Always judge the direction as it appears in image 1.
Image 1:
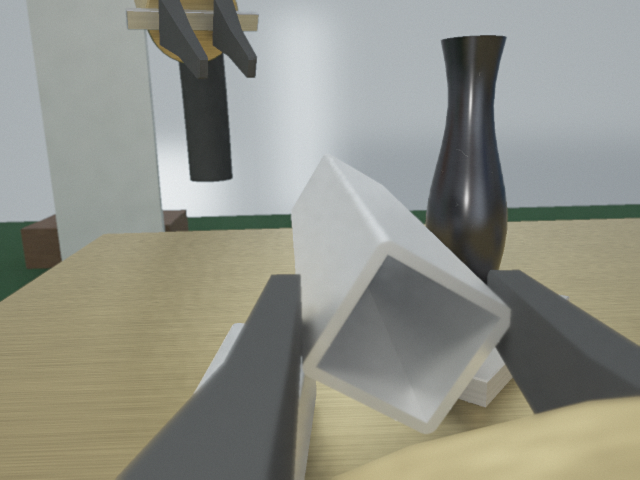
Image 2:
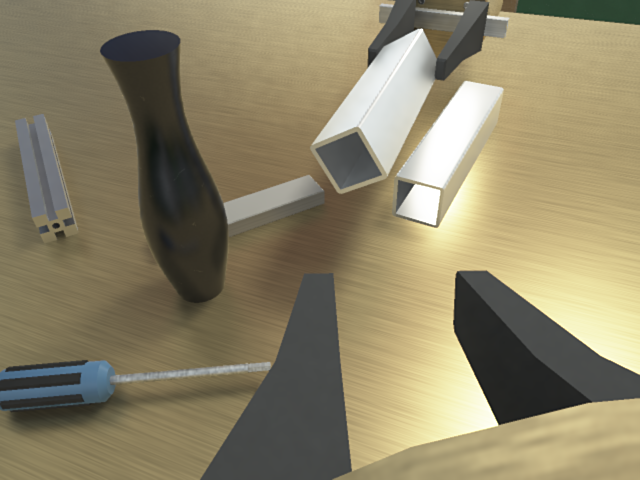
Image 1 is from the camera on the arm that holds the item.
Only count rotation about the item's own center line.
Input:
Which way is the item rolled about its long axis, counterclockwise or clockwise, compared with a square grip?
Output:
Clockwise
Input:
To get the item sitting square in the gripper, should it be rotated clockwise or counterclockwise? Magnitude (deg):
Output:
32° counterclockwise
